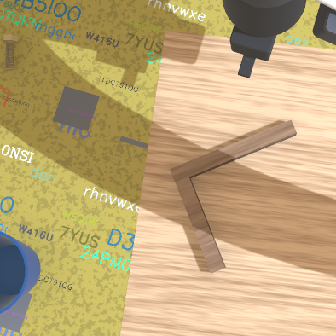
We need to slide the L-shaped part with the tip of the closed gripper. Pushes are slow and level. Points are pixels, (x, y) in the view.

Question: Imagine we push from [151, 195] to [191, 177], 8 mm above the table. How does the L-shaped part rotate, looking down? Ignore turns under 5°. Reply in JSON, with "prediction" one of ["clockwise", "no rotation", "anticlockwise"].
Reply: {"prediction": "clockwise"}

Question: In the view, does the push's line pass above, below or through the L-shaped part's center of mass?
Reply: Above it

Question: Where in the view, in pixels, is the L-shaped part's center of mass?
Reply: [219, 182]
